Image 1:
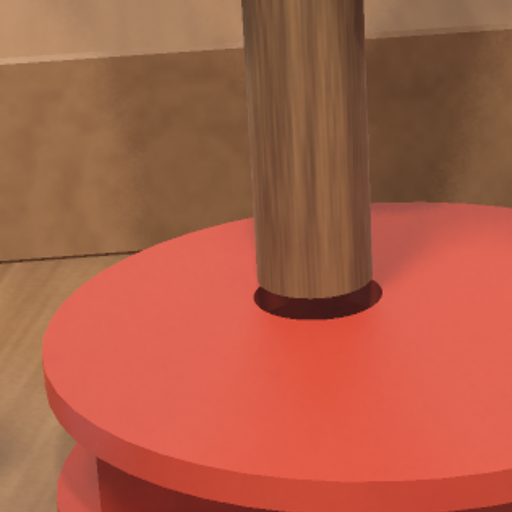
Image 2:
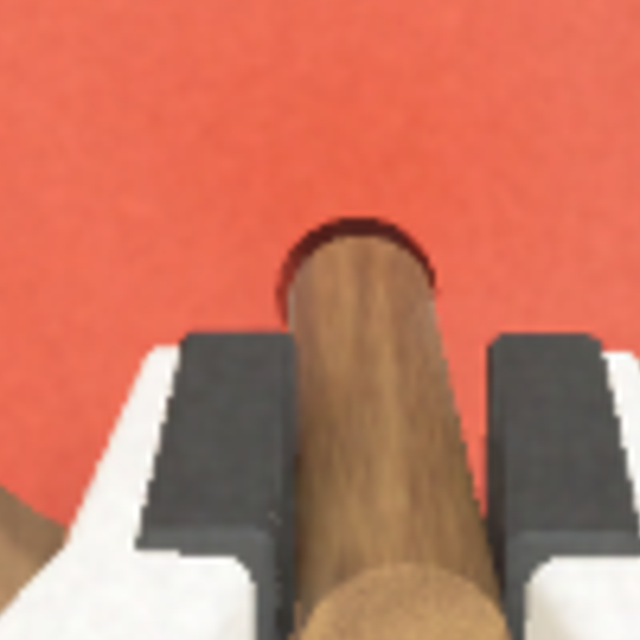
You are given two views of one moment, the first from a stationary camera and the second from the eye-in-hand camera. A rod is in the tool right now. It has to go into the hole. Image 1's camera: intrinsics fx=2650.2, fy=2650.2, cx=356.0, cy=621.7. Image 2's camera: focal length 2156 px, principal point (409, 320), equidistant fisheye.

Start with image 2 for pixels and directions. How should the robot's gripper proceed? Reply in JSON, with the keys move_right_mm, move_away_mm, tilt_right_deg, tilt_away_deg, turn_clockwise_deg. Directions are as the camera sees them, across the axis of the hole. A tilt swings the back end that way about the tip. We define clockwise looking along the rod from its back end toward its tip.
{"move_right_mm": -0.2, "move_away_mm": -0.5, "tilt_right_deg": 0, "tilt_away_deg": 0, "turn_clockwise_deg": 0}
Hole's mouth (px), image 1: (317, 294)
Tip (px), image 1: (314, 275)
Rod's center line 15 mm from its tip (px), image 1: (308, 138)
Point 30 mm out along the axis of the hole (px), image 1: (304, 12)
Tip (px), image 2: (360, 306)
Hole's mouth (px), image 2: (356, 293)
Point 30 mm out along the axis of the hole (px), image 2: (373, 428)
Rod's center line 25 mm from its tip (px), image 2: (374, 418)
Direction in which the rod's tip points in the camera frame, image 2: [-0.06, -0.33, 0.94]
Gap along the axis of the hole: 2 mm
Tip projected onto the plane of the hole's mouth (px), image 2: (359, 298)
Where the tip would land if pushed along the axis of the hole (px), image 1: (315, 292)
